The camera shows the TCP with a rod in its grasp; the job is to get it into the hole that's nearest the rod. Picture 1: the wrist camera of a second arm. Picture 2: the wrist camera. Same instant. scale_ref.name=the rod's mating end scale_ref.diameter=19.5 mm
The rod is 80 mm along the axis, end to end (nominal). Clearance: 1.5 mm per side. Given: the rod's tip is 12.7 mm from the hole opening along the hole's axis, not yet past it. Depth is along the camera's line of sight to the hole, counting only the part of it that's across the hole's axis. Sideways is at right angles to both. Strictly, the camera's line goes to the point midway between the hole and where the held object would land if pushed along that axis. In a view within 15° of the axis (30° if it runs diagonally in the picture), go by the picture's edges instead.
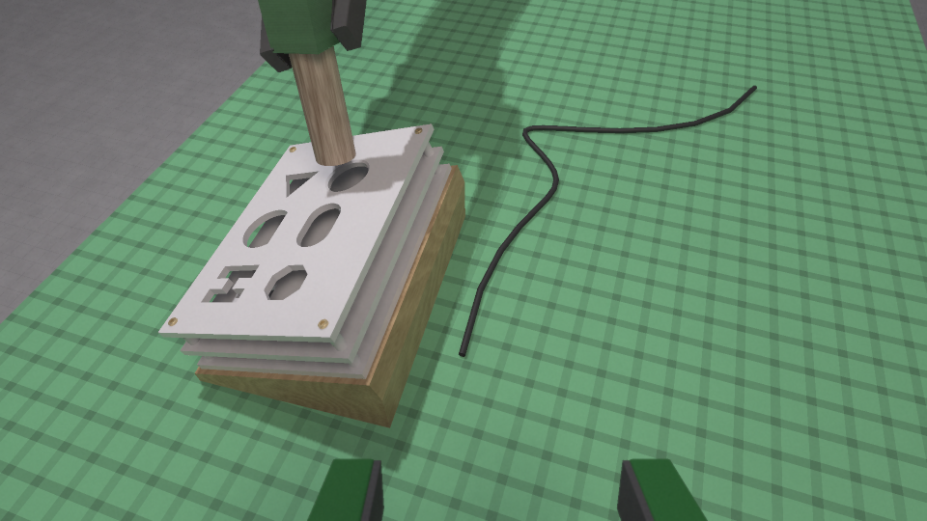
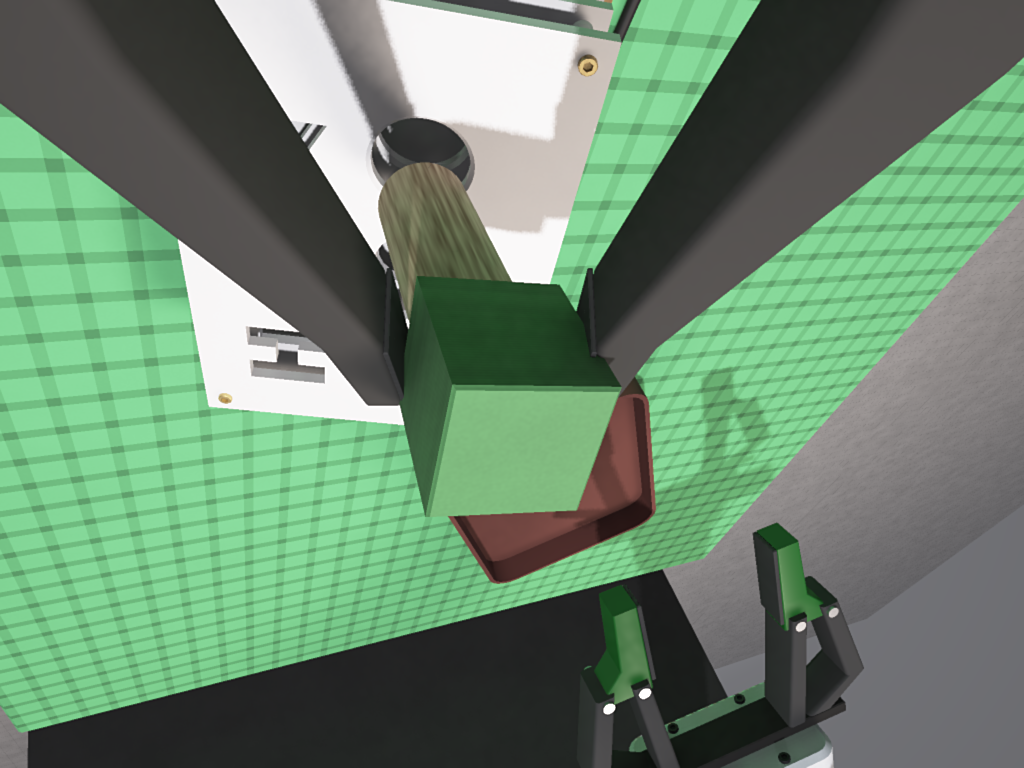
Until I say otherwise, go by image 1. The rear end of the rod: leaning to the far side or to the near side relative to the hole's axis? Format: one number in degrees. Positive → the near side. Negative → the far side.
-2
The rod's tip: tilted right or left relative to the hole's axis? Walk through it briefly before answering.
Tip at [336, 156]
50 mm back along its center line: [311, 51]
If it were straight, that would be at [279, 64]
The difference has a component of 34.9 px right
At about 2.34 px/mm, that's 34.9 / 2.34 = 14.9 mm
Its rear end leans asin(14.9 / 50) = 17° that way, so its tip points left
Answer: left
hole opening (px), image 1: [347, 175]
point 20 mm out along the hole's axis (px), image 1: [327, 143]
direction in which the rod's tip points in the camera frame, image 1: [0.08, 0.81, 0.58]
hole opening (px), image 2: [420, 165]
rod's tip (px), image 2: [423, 206]
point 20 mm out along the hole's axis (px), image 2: [415, 220]
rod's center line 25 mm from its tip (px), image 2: [444, 261]
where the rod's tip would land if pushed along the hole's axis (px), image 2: [426, 171]
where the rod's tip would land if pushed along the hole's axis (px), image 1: [348, 176]
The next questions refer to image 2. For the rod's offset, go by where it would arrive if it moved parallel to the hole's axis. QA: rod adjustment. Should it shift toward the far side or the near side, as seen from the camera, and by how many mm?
Near side, 1.4 mm
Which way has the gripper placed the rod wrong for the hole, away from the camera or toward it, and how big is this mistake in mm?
Away from the camera, 1.4 mm.
